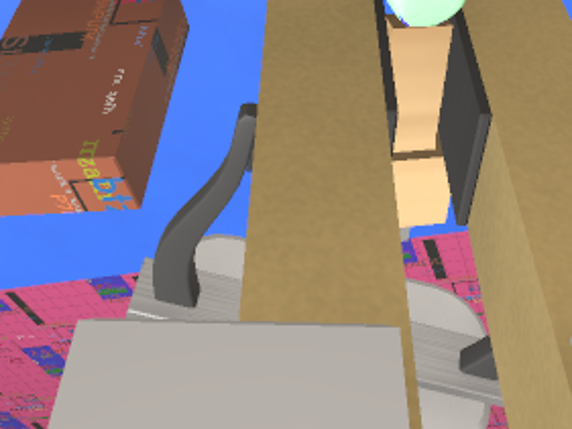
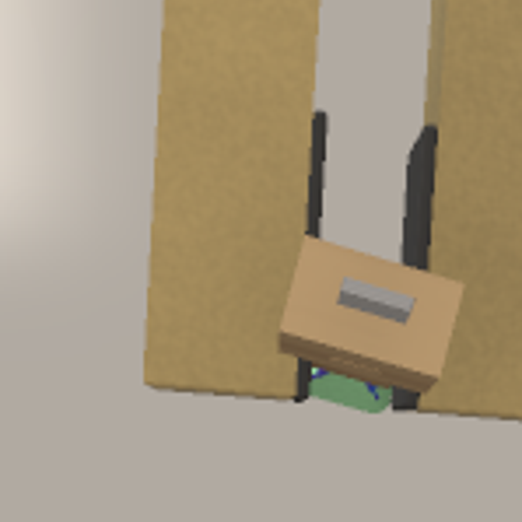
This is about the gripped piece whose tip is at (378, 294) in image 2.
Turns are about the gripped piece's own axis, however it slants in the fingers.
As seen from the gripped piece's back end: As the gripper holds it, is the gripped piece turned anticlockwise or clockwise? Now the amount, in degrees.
11° anticlockwise
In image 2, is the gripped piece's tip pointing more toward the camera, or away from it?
Toward
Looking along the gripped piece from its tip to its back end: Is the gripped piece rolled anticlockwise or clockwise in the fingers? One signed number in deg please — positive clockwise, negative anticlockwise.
11
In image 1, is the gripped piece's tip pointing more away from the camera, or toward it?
Away
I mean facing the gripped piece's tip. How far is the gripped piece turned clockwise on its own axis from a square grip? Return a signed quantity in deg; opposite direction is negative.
11
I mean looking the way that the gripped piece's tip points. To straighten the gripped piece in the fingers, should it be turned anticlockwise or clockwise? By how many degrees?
11° clockwise
